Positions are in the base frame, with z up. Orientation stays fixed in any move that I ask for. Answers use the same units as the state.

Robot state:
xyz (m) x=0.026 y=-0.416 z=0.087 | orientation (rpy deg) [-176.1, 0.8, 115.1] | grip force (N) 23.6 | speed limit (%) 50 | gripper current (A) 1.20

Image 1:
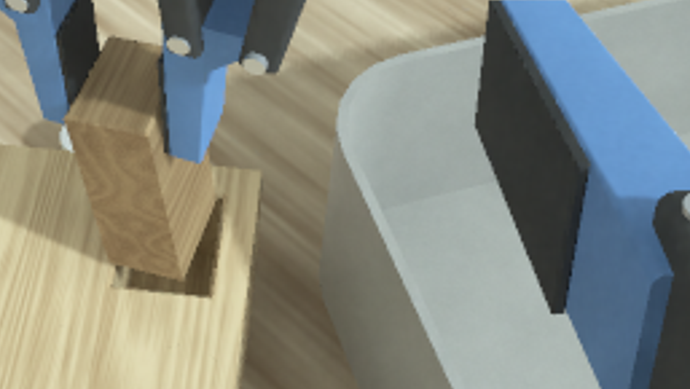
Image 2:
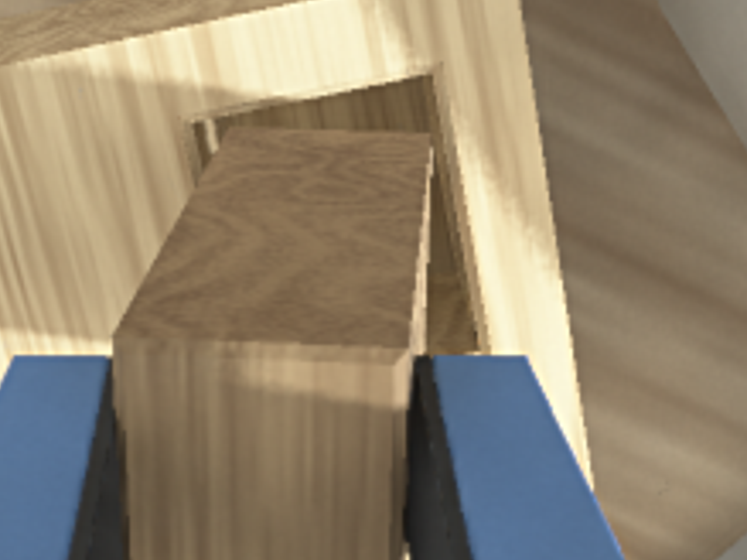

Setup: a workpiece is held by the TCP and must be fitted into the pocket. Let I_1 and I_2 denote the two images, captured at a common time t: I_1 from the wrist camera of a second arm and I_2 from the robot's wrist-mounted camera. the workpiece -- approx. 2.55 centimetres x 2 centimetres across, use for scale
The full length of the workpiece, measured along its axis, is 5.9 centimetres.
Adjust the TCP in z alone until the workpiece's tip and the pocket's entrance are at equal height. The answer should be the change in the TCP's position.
x=0.000 y=0.000 z=-0.003
